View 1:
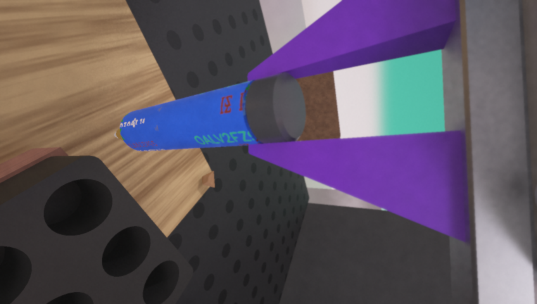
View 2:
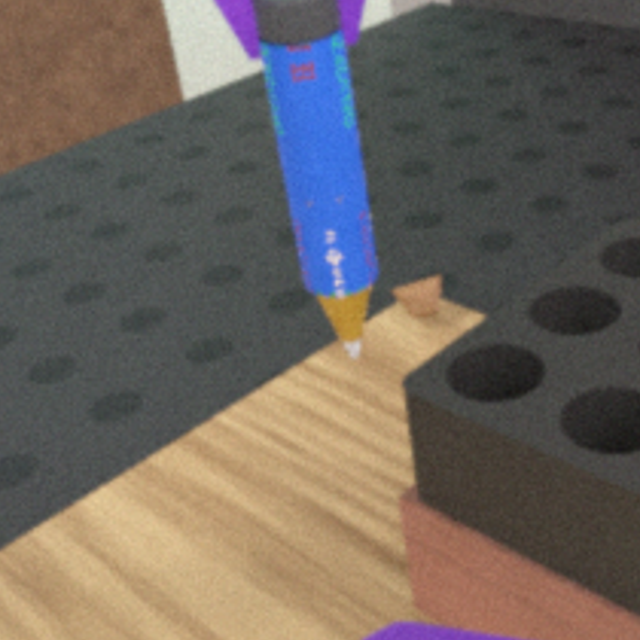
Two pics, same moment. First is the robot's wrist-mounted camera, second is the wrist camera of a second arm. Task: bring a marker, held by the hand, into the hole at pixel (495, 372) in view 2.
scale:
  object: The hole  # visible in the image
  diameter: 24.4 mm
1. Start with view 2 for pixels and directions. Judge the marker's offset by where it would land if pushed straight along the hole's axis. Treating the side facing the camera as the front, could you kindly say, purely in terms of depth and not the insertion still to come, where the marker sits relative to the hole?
Behind it
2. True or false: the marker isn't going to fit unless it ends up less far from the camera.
True
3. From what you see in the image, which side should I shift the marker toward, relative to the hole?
The right
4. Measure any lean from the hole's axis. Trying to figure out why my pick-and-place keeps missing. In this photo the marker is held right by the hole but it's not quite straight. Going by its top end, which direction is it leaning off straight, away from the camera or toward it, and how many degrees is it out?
Toward the camera, 5°
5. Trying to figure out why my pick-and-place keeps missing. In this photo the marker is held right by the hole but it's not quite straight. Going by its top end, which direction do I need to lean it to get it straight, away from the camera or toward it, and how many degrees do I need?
Away from the camera, 5°
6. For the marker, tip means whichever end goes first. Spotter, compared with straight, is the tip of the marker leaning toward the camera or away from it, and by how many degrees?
Away from the camera, 5°
